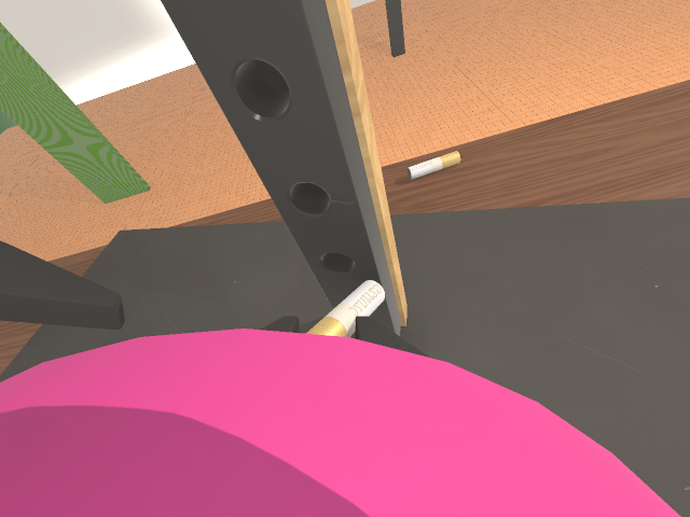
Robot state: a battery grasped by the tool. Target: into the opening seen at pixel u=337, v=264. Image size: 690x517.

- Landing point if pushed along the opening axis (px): (374, 282)
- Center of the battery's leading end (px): (373, 291)

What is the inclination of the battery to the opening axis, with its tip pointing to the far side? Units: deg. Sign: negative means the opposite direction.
23

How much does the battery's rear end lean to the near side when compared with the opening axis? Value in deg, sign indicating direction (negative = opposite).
23
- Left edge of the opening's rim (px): (321, 261)

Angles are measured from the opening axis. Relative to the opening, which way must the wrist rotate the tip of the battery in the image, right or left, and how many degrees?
Left, 26 degrees

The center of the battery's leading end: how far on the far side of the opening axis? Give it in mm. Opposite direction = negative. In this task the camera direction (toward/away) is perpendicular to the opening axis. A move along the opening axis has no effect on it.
8.2

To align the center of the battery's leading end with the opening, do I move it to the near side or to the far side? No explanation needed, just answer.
Near side
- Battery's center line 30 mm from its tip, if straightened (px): (364, 367)
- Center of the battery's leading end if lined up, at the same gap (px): (335, 273)
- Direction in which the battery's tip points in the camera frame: [0.54, -0.37, 0.76]
